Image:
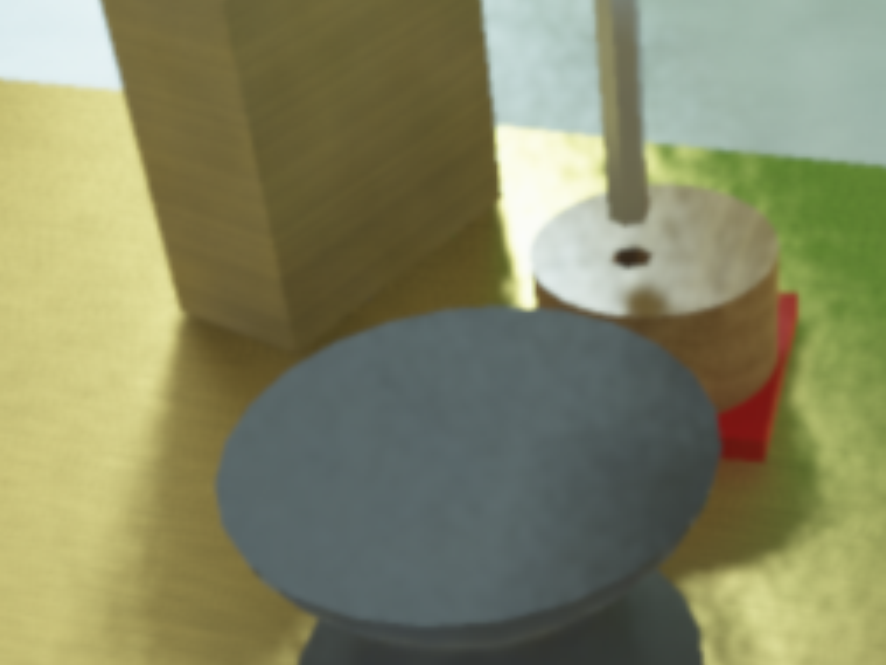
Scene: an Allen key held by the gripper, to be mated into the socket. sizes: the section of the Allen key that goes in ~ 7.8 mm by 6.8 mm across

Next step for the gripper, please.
Move the Allen key 0.7 mm away from the camera. Then guide it straight in.
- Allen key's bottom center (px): (628, 217)
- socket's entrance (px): (631, 257)
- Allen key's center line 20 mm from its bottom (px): (623, 115)
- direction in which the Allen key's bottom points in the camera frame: [0.04, 0.80, 0.59]
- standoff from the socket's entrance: 8.9 mm
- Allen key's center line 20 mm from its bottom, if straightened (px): (623, 115)
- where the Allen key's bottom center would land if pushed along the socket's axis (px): (631, 259)
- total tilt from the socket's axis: 0°
